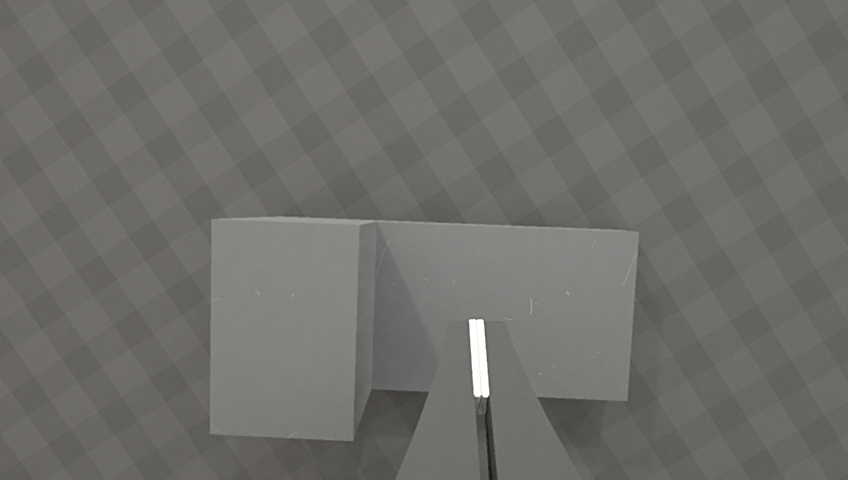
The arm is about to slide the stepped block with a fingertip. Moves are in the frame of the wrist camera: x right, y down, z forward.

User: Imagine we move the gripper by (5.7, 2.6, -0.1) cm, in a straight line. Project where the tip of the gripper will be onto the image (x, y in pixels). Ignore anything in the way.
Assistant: (704, 434)

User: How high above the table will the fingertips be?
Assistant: 3.9 cm

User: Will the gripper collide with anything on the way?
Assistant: No

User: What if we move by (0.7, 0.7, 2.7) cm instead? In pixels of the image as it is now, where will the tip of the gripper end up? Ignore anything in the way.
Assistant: (487, 337)

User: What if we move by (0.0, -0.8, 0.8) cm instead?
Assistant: (471, 296)

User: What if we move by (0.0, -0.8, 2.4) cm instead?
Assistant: (466, 287)
